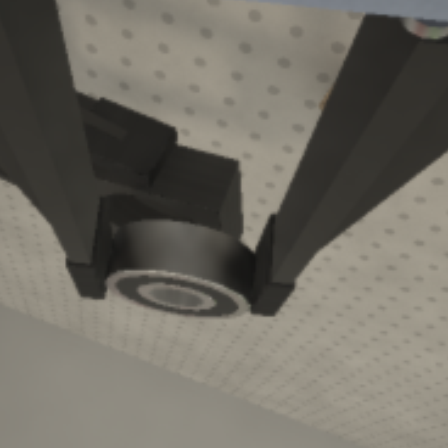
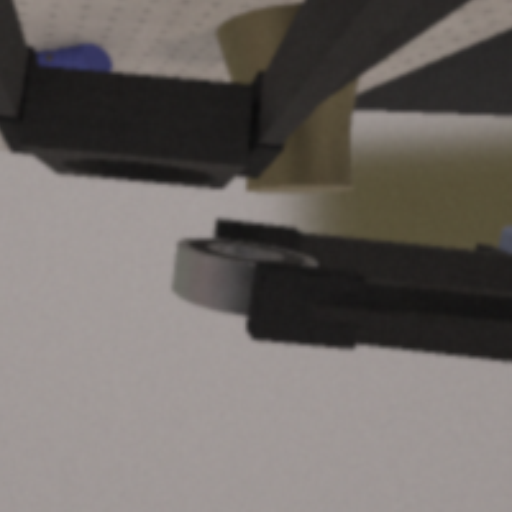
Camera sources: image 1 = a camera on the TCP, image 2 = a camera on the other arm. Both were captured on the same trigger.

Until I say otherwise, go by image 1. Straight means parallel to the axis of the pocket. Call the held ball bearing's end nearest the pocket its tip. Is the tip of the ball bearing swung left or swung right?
It's swung left.

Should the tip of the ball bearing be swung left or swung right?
It should be swung right.

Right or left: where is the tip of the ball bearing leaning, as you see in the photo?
left

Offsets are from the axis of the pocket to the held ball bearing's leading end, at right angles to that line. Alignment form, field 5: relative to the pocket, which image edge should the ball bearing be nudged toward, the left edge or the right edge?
Left edge

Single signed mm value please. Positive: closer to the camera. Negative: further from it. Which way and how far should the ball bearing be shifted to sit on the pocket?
-31.7

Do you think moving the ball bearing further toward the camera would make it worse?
Yes

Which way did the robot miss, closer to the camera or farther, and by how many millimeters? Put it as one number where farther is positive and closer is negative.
-31.7 mm
